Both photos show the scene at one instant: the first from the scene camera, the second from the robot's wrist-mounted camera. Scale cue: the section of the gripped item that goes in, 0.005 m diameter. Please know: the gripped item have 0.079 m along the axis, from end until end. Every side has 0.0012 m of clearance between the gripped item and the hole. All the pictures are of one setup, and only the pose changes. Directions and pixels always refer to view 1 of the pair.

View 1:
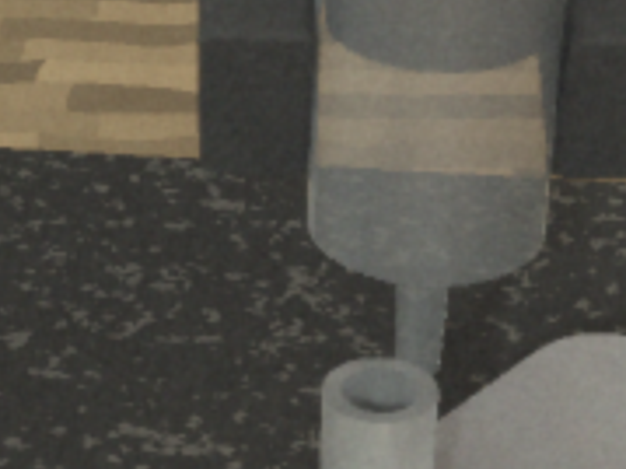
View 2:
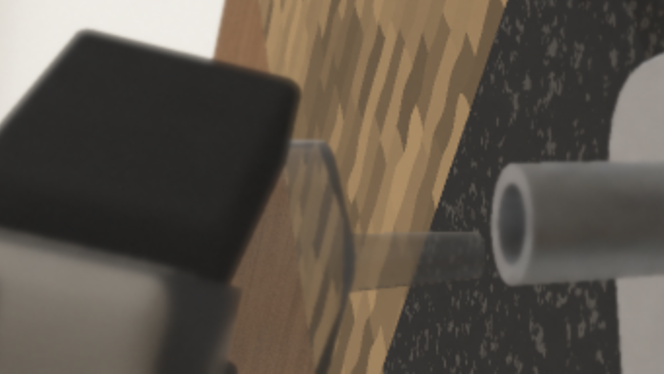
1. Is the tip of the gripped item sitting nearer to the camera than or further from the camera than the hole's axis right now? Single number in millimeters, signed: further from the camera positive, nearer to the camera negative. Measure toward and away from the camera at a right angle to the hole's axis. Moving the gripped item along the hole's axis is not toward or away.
1

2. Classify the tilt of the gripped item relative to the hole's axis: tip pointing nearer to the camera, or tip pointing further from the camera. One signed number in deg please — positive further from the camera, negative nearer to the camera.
0.0
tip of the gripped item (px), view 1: (418, 365)
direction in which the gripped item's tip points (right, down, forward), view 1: [-0.04, 0.87, 0.50]

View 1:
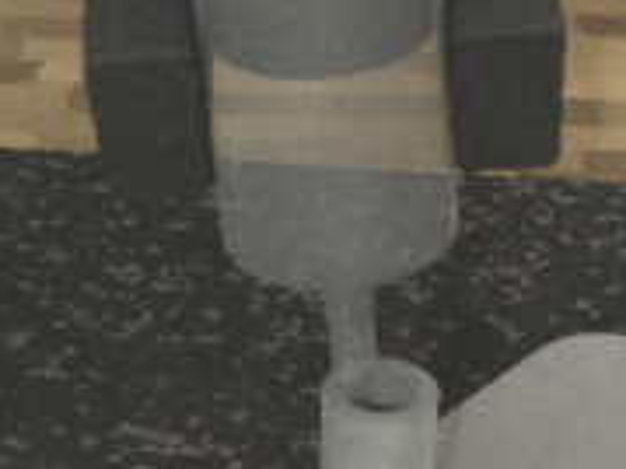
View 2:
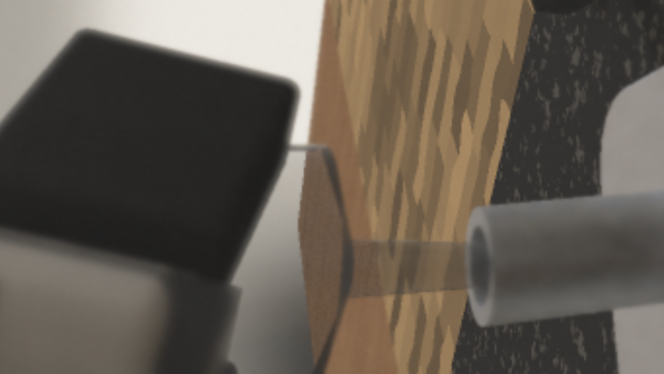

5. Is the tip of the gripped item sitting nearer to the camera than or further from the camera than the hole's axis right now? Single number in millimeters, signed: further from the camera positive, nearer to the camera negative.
2

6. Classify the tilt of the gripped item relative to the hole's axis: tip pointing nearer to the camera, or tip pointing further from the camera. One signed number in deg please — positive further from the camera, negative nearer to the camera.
0.3
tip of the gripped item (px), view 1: (354, 367)
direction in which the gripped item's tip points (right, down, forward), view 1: [0.07, 0.86, 0.50]

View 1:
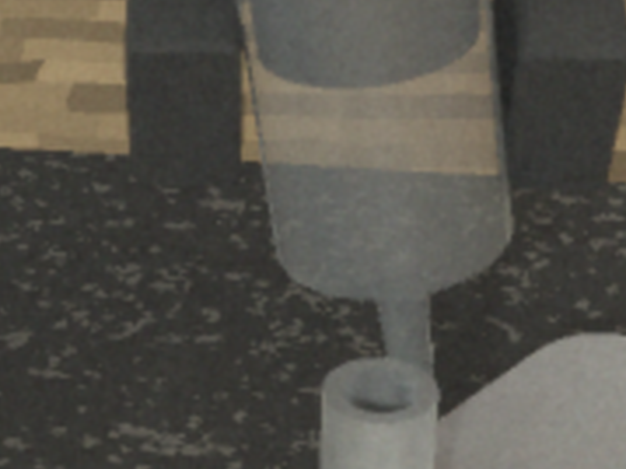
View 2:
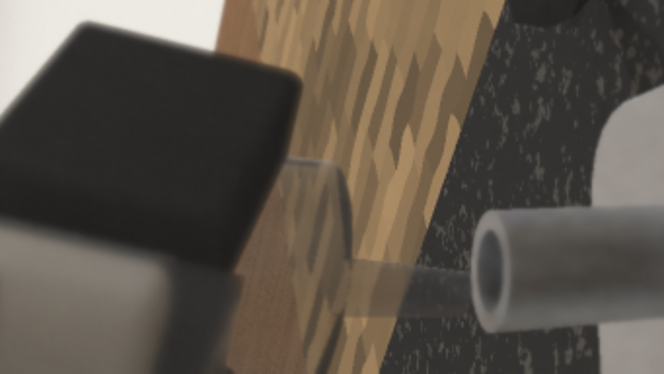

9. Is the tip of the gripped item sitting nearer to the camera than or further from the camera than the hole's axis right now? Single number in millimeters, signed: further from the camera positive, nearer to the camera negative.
0

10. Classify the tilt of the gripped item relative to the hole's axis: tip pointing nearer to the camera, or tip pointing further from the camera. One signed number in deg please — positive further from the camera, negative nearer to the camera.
1.1
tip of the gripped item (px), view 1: (411, 373)
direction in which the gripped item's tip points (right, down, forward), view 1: [0.11, 0.86, 0.51]
